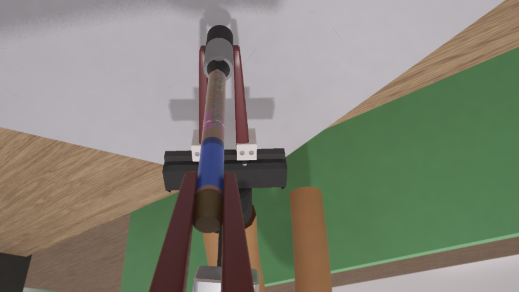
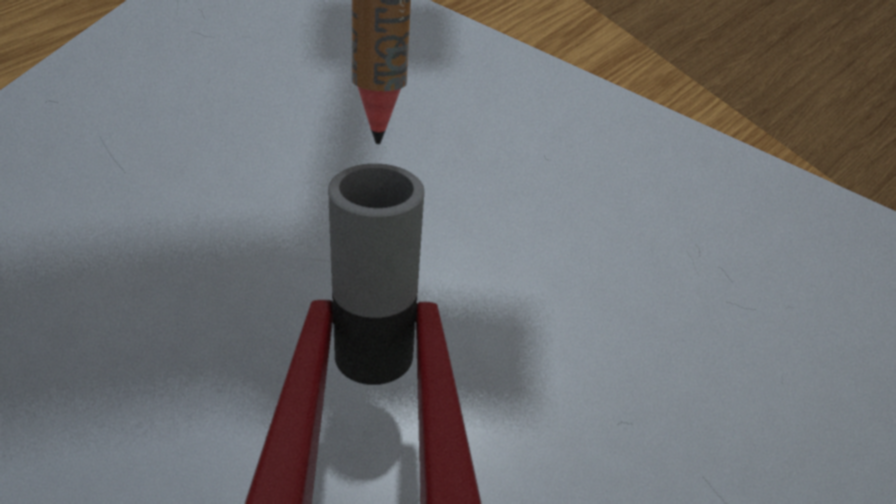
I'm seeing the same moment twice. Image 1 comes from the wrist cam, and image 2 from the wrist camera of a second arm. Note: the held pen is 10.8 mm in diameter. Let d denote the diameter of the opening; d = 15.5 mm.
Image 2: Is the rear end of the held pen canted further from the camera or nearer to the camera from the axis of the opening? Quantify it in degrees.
5 degrees further

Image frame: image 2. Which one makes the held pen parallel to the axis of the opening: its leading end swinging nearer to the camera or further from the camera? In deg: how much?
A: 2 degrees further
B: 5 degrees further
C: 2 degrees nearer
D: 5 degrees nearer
B

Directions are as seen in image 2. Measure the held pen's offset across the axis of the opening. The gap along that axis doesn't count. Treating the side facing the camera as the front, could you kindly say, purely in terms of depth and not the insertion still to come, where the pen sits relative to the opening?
Behind it

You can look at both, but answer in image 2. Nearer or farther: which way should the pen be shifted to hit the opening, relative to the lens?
Nearer

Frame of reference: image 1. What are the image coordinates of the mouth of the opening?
(218, 69)

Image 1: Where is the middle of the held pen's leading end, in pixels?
(217, 69)

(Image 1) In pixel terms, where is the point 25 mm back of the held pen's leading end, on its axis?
(216, 86)

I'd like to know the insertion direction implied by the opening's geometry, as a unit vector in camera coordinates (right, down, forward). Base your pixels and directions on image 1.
[-0.05, -0.64, 0.77]

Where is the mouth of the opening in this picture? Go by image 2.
(376, 187)

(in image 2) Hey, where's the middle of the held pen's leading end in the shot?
(378, 143)

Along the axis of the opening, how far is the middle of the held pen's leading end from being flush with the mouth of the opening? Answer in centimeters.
0.78 cm

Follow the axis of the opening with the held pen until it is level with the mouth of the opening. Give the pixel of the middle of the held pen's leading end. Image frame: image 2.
(377, 175)

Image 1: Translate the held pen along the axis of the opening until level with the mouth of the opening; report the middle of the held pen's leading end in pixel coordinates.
(218, 63)
